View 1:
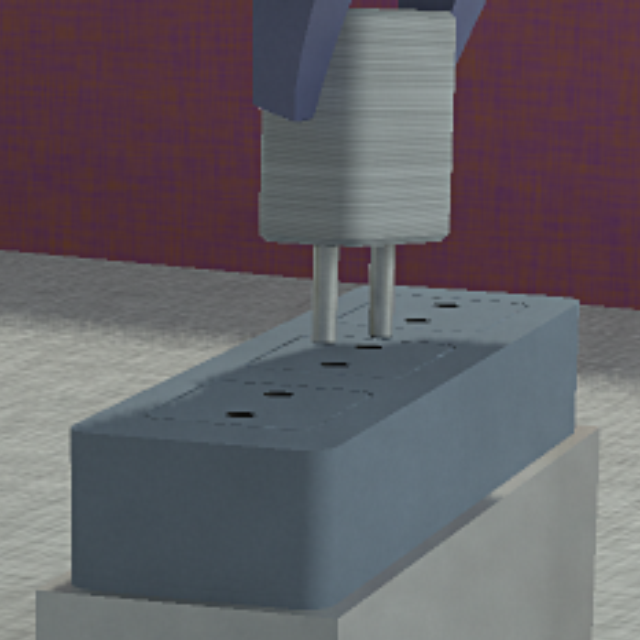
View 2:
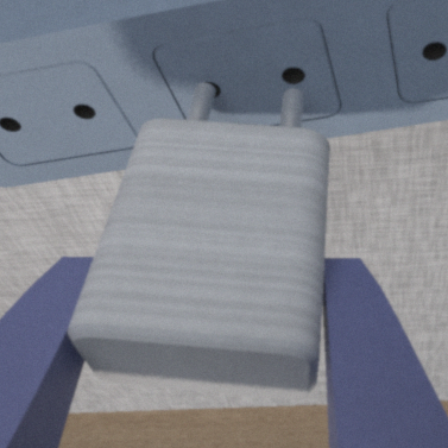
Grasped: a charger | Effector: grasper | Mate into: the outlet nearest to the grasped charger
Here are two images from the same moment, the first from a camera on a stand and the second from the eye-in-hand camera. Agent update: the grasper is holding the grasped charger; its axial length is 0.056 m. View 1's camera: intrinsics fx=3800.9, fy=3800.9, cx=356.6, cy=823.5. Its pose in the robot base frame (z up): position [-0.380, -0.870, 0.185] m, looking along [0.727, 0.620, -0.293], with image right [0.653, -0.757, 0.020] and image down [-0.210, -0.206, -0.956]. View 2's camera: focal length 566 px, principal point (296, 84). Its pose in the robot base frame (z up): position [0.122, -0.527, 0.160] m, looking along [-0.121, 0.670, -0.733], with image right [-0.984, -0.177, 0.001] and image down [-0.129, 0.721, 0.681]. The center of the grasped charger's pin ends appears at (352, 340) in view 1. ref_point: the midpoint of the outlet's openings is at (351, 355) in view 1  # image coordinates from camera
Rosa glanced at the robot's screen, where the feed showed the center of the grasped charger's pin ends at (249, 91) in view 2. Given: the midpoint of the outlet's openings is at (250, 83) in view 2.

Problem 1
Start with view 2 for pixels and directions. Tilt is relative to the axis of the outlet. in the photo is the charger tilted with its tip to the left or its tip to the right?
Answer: right

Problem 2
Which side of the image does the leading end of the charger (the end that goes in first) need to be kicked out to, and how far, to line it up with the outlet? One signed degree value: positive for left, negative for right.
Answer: 4°

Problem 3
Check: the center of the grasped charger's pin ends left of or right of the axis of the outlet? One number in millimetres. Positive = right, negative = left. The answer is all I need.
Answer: 0

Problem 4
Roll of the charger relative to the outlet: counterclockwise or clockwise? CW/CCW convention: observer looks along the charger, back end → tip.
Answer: Clockwise

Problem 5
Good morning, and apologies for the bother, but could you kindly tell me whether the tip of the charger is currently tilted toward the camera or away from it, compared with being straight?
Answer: Toward

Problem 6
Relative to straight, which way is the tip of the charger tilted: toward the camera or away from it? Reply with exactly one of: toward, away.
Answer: toward

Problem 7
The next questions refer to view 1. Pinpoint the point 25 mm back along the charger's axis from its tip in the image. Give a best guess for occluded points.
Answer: (356, 195)

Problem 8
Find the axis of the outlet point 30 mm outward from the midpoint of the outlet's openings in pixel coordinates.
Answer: (355, 181)

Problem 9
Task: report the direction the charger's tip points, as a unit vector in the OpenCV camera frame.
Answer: [-0.03, 0.98, 0.21]

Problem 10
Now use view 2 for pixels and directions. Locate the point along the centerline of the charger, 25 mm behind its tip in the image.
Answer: (230, 188)

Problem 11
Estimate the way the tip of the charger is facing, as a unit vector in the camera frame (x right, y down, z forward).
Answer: [0.08, -0.71, 0.70]

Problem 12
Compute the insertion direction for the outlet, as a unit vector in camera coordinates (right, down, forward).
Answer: [0.00, -0.68, 0.73]

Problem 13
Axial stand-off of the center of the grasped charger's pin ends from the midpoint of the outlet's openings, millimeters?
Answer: 3 mm

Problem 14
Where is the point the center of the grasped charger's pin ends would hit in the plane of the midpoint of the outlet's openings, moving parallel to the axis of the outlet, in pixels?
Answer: (250, 83)

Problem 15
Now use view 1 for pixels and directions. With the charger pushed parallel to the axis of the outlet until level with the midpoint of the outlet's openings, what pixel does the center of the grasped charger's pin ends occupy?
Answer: (351, 355)
